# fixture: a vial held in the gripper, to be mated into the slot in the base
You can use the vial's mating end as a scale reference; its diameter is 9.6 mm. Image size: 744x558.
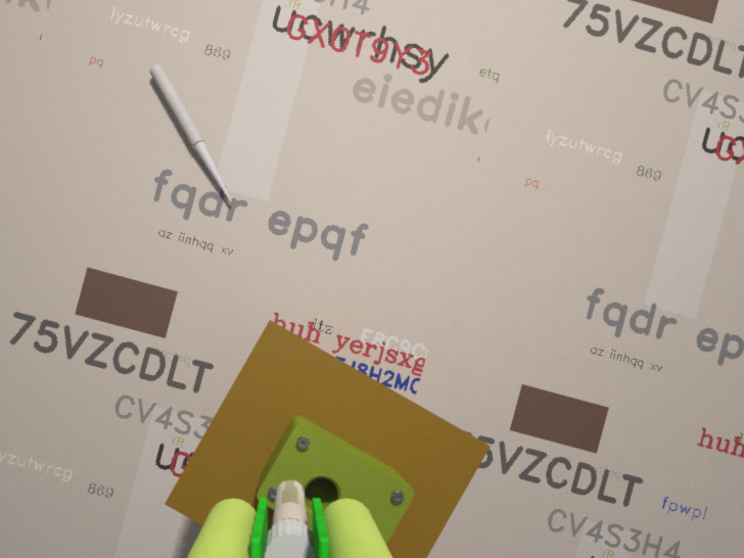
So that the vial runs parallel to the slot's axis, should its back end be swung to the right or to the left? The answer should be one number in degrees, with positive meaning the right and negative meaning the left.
1
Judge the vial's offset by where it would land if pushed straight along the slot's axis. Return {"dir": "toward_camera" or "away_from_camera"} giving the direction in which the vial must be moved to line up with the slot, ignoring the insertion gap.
{"dir": "away_from_camera"}
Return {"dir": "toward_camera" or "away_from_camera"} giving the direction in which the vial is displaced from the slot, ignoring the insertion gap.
{"dir": "toward_camera"}
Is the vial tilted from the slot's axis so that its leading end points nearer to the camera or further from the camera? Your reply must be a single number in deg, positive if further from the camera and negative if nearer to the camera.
0
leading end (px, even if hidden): (290, 493)
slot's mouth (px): (321, 496)
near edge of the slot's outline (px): (318, 479)
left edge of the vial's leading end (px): (277, 495)
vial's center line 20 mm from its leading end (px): (290, 513)
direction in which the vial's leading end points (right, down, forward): [0.00, 0.00, 1.00]
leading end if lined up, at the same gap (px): (325, 509)
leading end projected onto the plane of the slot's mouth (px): (289, 481)
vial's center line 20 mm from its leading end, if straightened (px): (291, 514)
